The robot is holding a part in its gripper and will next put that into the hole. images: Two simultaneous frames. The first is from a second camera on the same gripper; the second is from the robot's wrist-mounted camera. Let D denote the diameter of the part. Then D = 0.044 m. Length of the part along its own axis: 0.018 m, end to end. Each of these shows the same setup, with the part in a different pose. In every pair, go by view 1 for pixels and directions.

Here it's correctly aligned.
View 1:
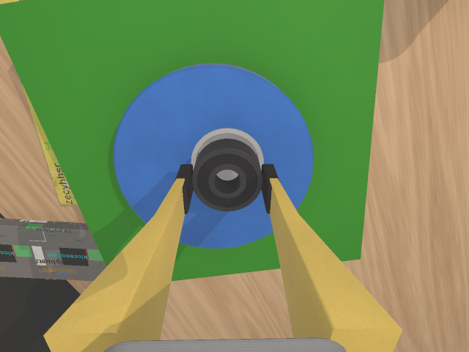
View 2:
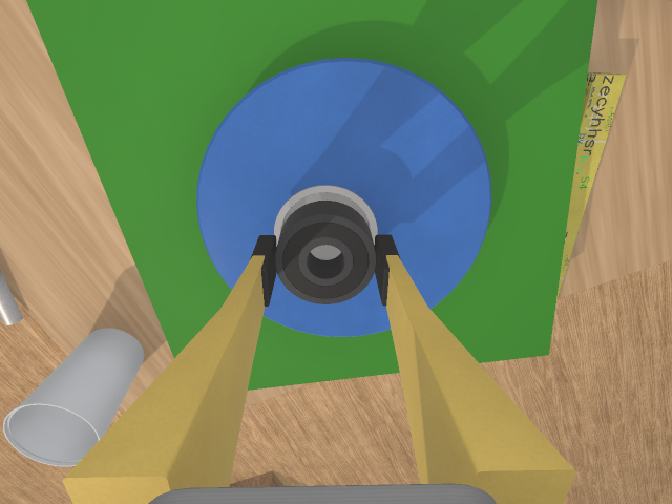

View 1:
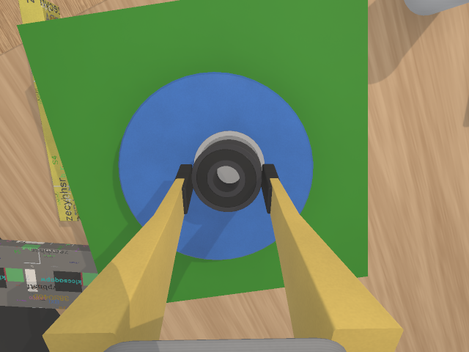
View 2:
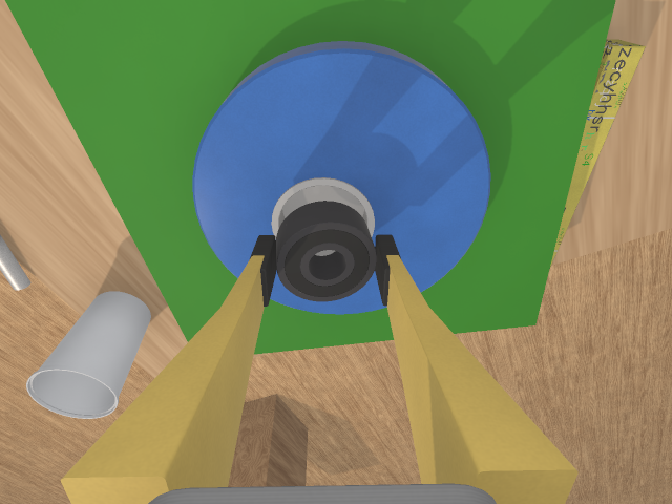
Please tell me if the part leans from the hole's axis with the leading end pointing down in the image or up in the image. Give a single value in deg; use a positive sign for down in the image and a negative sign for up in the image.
0

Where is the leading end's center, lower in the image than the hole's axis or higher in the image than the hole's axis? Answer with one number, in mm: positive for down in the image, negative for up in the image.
0.0

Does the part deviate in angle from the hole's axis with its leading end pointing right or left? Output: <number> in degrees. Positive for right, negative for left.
6

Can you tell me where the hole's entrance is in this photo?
x=229, y=166

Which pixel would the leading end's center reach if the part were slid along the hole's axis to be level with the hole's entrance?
x=229, y=166

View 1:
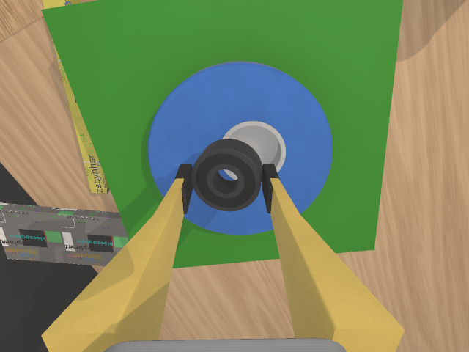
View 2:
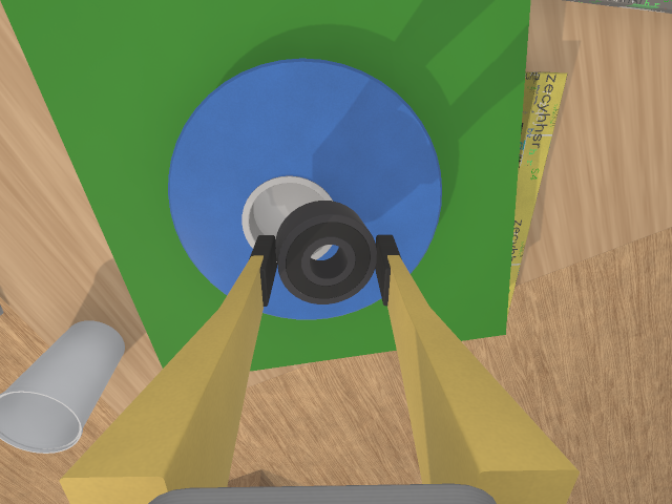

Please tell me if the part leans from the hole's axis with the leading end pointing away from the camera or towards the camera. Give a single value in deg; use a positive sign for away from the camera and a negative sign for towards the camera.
0

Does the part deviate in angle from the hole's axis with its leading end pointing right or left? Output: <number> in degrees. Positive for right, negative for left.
8

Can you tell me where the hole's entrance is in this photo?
x=252, y=154

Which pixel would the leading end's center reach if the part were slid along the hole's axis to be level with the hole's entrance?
x=231, y=154

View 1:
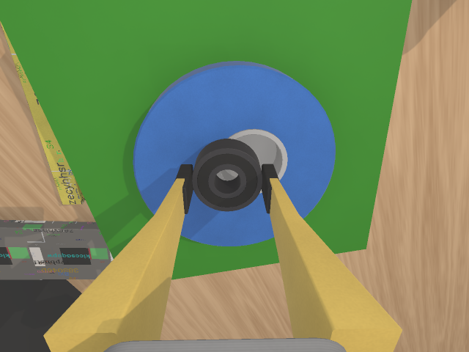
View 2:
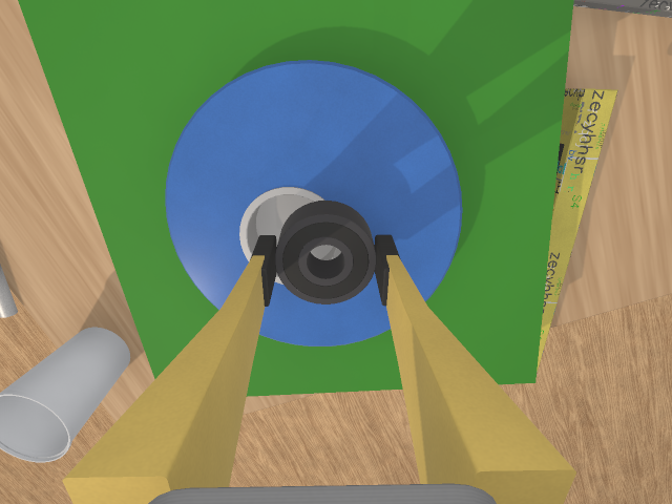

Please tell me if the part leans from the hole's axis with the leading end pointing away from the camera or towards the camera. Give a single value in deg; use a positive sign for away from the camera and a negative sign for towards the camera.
5

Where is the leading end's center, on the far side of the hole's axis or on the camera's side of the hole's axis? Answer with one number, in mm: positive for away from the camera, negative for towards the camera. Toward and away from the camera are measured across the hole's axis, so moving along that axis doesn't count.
-4.0

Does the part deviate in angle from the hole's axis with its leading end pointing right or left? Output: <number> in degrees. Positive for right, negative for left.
4

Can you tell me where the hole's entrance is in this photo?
x=251, y=164

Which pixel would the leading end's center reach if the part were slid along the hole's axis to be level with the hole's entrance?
x=226, y=165
